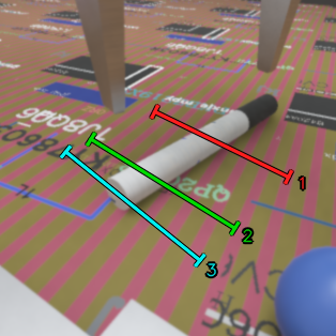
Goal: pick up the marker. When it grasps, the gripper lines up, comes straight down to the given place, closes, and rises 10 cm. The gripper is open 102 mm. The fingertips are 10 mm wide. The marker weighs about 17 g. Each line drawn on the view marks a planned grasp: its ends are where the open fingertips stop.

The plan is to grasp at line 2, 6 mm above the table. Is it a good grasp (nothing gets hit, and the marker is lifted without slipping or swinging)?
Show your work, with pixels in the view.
Open fingertips: (90, 139) and (234, 228)
Way in: clear.
The fingers overlap it by 10 mm from their tips.
Width at the pads: 15 mm
Once gripped, the pads press on it head-on.
Weight: about 17 g
Center of mass: (211, 138), 49 mm horizontally from the middle of where it's gripped
The pads can hold that.
Answer: Yes
